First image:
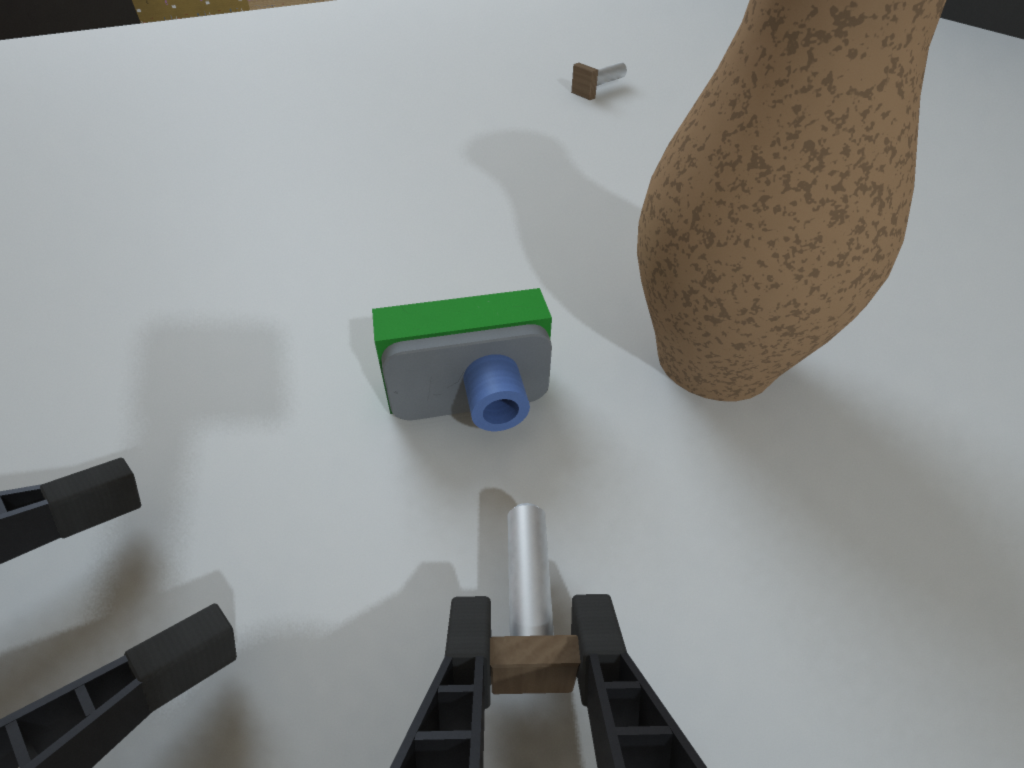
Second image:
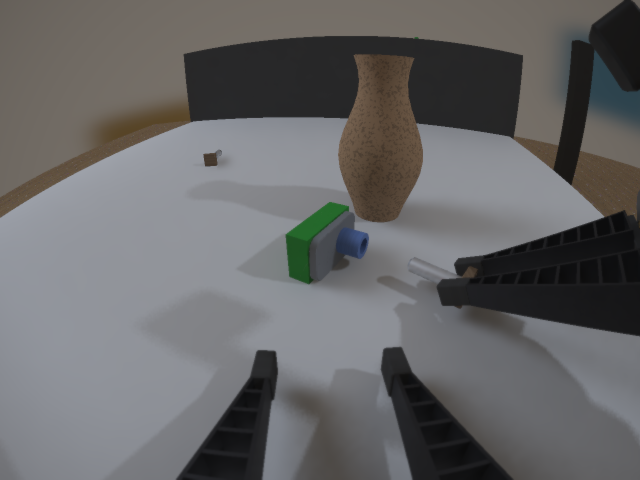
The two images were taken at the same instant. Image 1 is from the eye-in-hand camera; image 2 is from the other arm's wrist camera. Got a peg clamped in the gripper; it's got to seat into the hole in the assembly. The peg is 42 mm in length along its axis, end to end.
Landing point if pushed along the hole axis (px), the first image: (501, 417)
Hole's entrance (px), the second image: (363, 246)
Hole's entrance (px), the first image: (500, 411)
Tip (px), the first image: (526, 509)
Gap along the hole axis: 33.1 mm
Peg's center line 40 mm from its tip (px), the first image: (533, 668)
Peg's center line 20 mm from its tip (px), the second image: (437, 275)
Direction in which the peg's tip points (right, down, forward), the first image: [-0.02, -0.72, 0.69]
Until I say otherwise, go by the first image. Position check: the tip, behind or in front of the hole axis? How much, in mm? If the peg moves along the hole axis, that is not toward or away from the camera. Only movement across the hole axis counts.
Behind, 2.8 mm
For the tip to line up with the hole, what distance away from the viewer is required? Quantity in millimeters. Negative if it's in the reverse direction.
-2.8
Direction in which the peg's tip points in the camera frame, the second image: [-0.74, -0.34, 0.58]
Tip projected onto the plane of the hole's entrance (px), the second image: (363, 249)
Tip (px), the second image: (409, 263)
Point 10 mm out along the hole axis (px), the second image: (377, 250)
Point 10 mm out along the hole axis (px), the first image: (507, 437)
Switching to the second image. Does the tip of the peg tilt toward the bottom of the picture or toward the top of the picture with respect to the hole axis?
Up
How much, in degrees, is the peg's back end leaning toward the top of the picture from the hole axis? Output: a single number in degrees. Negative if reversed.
-6
